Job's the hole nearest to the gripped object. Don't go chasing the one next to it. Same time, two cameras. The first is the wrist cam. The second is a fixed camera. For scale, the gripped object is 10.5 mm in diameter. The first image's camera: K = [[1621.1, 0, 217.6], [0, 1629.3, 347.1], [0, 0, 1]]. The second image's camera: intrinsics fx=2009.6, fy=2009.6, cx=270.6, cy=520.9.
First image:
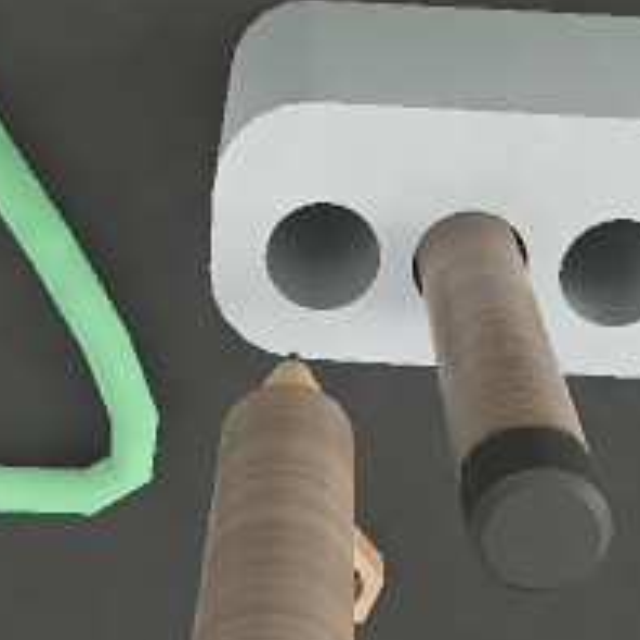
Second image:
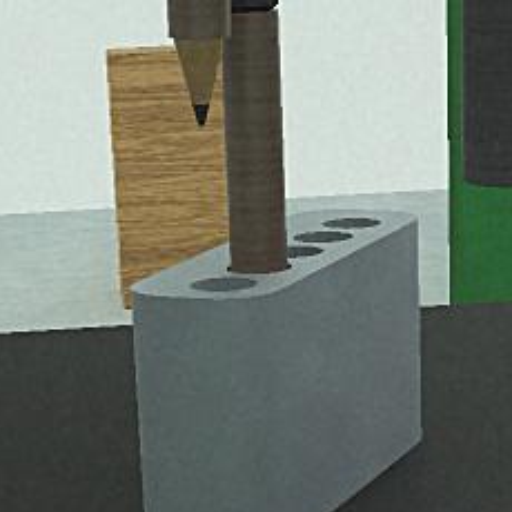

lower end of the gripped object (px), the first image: (293, 356)
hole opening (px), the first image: (322, 257)
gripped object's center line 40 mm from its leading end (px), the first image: (273, 632)
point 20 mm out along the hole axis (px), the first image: (325, 335)
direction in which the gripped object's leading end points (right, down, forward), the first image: [0.07, -0.45, 0.89]
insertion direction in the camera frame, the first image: [0.05, -0.41, 0.91]
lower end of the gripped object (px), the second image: (201, 125)
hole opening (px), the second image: (223, 284)
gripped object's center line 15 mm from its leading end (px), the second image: (199, 35)
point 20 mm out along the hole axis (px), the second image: (218, 170)
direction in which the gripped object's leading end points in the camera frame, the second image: [0.01, 0.93, 0.36]
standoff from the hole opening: 28.2 mm
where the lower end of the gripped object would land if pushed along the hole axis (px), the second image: (209, 287)
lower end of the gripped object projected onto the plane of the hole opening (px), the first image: (294, 243)
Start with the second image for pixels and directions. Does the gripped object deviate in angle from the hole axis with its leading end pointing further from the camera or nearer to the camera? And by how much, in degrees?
further, 2°
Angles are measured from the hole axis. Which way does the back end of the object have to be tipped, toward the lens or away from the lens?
Away from the lens
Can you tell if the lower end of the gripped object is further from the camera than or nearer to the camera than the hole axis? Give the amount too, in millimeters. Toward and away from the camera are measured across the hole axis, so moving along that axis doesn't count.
nearer, 2.2 mm
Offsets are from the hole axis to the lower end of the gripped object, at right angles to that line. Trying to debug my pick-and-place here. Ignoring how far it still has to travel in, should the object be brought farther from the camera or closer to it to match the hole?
Farther
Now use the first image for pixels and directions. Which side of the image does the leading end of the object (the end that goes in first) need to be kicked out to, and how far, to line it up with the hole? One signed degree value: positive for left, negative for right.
2°
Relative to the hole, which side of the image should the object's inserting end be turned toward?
Left
